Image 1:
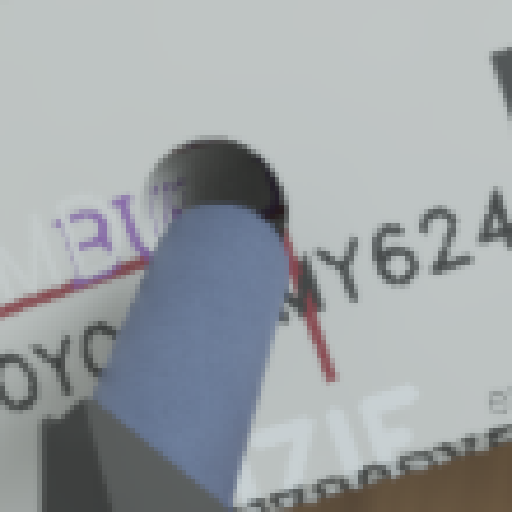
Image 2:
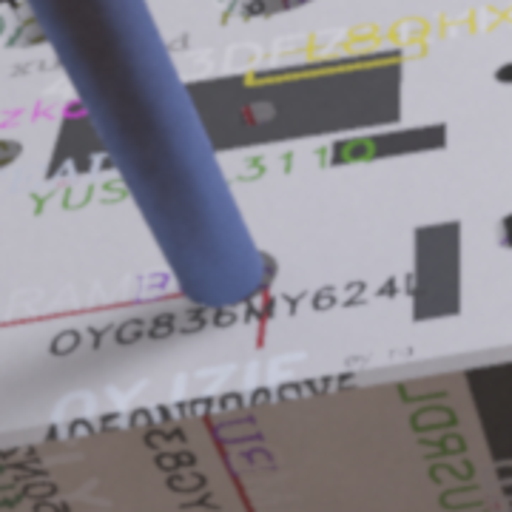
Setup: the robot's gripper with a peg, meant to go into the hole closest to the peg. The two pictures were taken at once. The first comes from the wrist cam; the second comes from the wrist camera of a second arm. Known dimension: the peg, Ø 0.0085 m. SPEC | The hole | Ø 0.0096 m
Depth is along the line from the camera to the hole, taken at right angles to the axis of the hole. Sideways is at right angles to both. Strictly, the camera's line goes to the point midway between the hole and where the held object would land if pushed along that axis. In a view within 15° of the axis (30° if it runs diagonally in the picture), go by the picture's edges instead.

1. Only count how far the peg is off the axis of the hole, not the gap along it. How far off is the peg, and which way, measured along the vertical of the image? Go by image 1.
3 mm toward the bottom
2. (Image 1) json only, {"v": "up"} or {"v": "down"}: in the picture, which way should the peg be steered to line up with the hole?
{"v": "up"}
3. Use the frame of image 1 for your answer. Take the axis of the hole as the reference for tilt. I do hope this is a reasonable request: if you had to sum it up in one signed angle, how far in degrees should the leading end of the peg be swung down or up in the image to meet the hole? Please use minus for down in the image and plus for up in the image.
-15°
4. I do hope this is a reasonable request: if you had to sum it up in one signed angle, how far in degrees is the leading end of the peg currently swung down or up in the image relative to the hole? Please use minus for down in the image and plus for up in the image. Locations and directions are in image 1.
+15°
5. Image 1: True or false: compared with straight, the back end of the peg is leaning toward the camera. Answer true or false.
true
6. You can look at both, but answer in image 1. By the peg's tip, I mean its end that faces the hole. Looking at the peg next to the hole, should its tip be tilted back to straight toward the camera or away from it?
Its tip should be tilted back toward the camera.
